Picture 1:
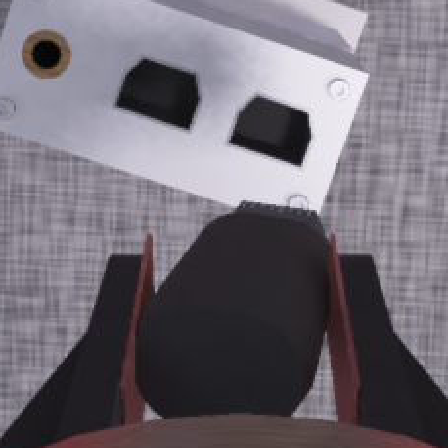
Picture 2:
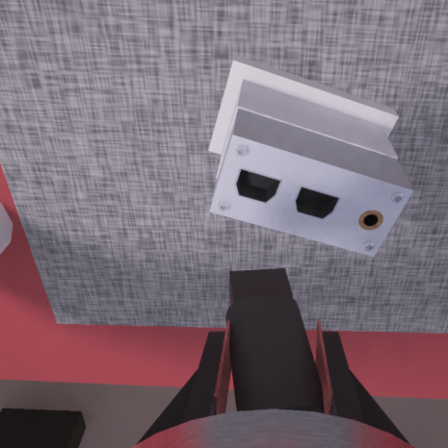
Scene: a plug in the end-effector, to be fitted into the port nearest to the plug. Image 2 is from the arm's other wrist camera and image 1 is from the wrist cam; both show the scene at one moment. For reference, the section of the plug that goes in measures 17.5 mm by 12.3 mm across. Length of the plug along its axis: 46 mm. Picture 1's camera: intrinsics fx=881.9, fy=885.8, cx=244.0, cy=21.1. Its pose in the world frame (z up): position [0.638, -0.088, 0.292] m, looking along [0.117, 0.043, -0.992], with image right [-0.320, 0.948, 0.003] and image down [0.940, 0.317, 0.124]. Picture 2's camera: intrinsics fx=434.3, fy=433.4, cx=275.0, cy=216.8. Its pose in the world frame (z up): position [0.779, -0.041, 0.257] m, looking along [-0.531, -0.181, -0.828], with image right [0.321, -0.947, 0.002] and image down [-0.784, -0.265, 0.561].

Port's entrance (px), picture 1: (273, 129)
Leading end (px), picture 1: (275, 241)
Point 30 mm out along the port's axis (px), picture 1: (279, 166)
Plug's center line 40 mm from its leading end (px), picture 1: (227, 347)
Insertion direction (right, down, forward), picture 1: [0.00, -0.12, 0.99]
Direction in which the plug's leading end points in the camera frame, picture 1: [0.18, -0.07, 0.98]
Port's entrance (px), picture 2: (256, 187)
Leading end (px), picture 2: (256, 283)
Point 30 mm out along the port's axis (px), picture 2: (253, 226)
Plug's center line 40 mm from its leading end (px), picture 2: (279, 399)
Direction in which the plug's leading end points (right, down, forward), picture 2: [-0.18, -0.60, 0.78]
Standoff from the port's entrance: 65 mm
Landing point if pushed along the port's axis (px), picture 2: (261, 182)
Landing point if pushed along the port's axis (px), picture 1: (264, 139)

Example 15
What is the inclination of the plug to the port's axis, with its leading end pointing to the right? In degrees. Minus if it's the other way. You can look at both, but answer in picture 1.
10.4

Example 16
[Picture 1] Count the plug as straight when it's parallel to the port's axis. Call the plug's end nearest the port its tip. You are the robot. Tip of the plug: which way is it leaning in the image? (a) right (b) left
a

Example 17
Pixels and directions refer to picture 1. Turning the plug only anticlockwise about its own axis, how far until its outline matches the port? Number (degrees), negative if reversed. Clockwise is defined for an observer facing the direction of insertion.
-13.7

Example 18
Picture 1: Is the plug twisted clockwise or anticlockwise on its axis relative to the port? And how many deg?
Anticlockwise, 13.7°

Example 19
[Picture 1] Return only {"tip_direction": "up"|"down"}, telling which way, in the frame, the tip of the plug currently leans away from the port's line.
{"tip_direction": "down"}

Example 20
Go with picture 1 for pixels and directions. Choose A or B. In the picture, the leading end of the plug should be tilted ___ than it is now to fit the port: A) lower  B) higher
B

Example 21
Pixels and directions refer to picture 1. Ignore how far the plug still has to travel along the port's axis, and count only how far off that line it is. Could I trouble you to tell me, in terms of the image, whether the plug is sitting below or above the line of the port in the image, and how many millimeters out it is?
Below, 2 mm
